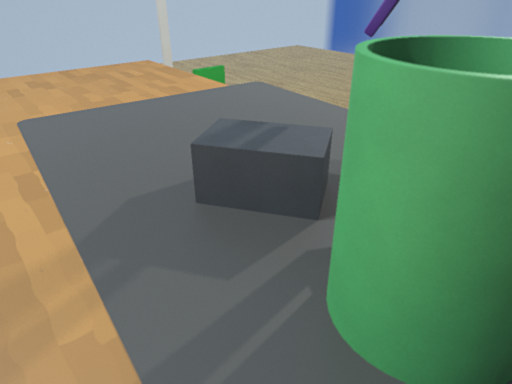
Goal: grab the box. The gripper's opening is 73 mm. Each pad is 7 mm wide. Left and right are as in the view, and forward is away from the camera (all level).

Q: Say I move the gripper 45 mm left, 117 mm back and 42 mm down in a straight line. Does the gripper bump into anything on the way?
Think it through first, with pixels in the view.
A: Path of the gripper's tip: (372, 29) to (338, 131)
Height above the table: 88 mm to 46 mm
After 103 mm, a finger hits the mug at (385, 60).
Answer: Yes
